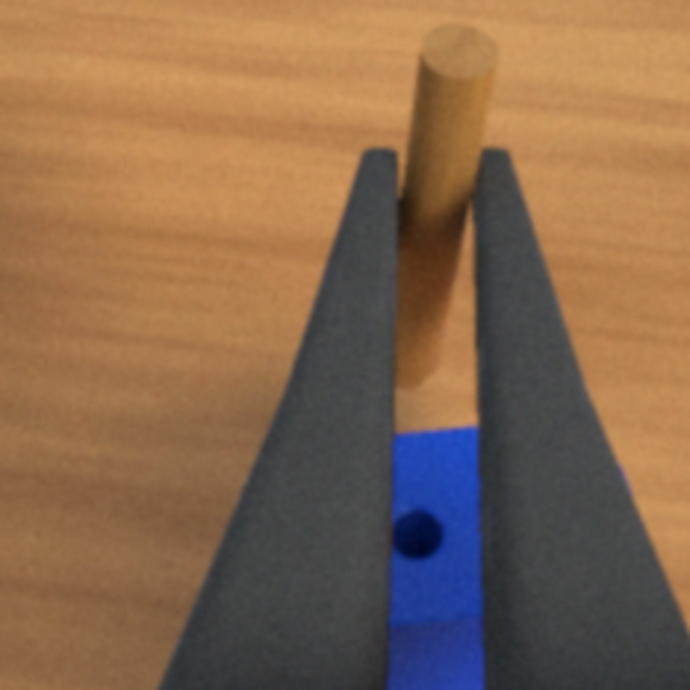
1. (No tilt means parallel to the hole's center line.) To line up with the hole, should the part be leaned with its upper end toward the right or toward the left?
Its upper end should be leaned toward the left.
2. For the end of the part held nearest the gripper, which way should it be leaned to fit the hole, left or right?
left
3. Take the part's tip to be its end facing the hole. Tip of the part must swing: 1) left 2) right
2
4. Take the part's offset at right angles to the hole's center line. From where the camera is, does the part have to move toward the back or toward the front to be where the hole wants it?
back
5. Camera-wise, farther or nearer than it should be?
Nearer
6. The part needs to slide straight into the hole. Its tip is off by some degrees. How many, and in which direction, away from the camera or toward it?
2 degrees, away from the camera.
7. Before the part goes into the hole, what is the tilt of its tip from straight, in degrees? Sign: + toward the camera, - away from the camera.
-2°
